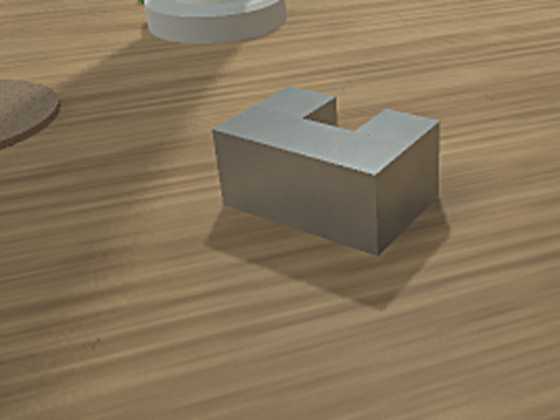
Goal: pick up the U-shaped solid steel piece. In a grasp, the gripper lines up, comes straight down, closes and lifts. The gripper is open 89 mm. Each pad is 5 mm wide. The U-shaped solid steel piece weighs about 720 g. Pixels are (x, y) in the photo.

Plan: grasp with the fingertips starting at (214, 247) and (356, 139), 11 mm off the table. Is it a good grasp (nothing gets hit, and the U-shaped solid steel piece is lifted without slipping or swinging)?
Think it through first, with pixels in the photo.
Way in: clear.
The fingers overlap it by 22 mm from their tips.
Width at the pads: 23 mm
Once gripped, the pads press on it head-on.
Weight: about 720 g
Center of mass: (326, 166), 11 mm horizontally from the middle of where it's gripped
The pads can hold that.
Answer: Yes
